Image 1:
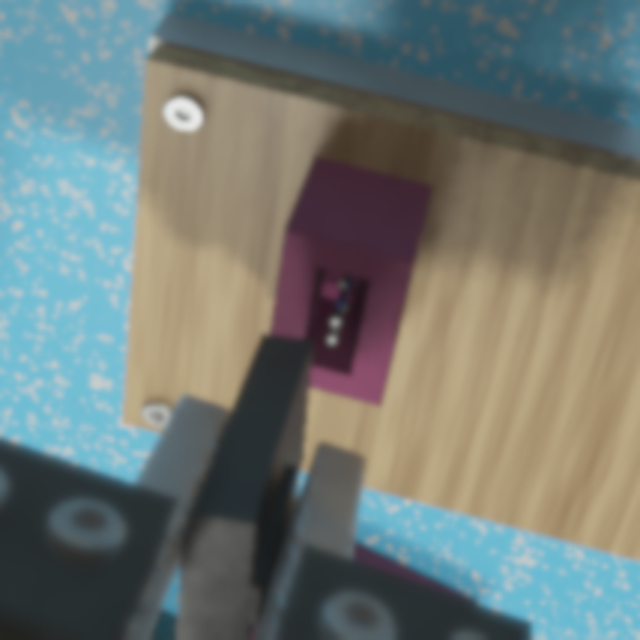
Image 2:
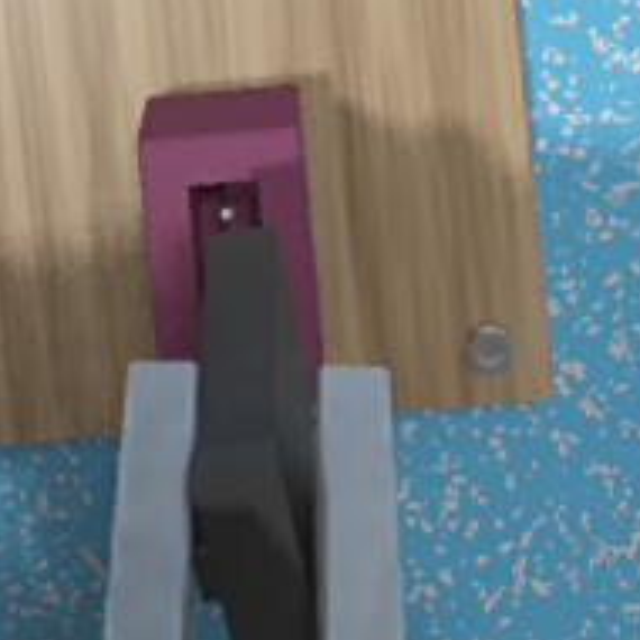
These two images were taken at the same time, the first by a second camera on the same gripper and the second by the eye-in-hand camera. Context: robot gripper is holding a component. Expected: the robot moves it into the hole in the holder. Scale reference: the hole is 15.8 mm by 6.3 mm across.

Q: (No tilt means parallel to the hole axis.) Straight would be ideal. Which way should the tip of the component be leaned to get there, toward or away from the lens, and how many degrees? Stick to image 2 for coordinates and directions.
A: Away from the lens, 13°
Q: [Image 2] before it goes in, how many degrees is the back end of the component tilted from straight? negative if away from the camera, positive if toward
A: -13°
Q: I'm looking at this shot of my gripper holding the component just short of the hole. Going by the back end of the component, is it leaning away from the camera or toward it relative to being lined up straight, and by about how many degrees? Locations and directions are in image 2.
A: Away from the camera, 13°
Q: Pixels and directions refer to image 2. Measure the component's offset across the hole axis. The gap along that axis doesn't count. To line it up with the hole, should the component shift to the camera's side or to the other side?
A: the other side
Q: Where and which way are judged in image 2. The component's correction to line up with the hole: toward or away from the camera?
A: Away
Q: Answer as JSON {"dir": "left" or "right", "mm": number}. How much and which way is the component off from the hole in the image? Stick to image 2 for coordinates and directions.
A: {"dir": "right", "mm": 2.7}
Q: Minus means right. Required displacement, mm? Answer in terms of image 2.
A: 2.7 mm
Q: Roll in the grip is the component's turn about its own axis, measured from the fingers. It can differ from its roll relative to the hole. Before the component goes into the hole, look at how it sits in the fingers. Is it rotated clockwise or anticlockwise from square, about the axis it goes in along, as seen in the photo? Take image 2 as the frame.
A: It's rotated anticlockwise from square.
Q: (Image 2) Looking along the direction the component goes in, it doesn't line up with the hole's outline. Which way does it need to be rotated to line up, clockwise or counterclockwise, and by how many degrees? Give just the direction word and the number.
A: clockwise 6
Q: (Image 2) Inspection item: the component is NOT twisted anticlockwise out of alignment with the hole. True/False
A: False
